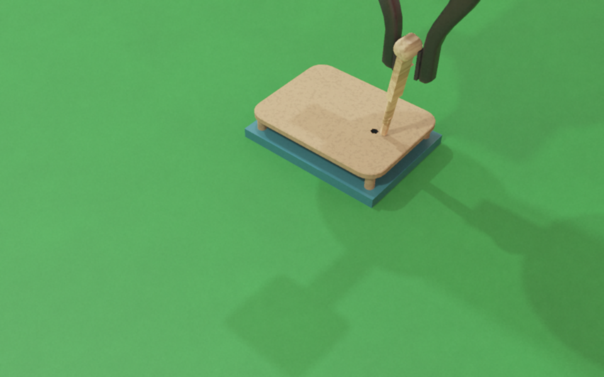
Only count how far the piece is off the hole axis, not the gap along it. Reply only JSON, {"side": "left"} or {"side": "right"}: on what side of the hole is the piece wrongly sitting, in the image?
{"side": "right"}
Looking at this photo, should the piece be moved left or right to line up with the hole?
It should be moved left.
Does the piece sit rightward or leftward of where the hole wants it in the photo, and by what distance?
Rightward, 5 mm
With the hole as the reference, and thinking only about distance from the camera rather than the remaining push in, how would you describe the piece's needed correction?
Further from the camera
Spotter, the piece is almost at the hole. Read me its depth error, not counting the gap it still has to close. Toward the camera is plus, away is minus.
+2 mm
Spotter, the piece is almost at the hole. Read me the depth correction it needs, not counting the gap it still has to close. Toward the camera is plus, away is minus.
-2 mm
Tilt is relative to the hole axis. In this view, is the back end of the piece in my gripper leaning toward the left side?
No
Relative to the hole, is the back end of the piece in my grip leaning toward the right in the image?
Yes
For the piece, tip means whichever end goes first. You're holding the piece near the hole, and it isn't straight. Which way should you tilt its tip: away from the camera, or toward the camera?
toward
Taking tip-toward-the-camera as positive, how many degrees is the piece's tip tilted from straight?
-17.0 degrees
